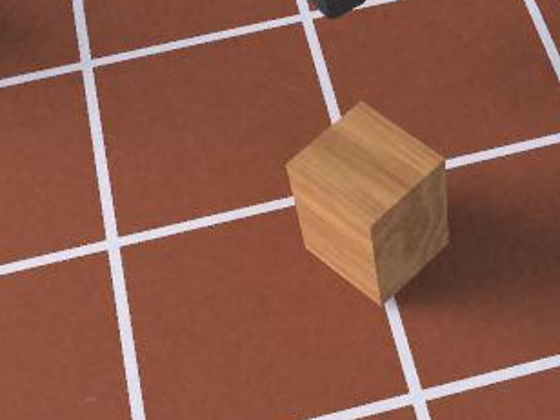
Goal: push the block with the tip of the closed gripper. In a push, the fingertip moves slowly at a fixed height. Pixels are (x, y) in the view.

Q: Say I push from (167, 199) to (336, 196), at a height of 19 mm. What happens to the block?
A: It slides along with almost no turn.
